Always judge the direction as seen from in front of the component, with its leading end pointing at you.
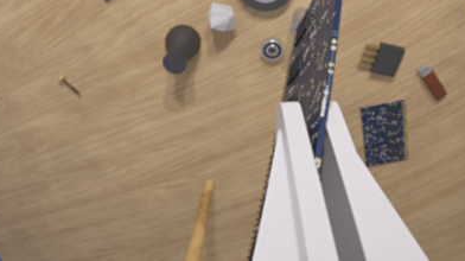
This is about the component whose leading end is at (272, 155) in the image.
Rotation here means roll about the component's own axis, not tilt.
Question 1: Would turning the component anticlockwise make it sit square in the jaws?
no
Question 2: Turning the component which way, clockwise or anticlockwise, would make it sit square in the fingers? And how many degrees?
13 deg clockwise
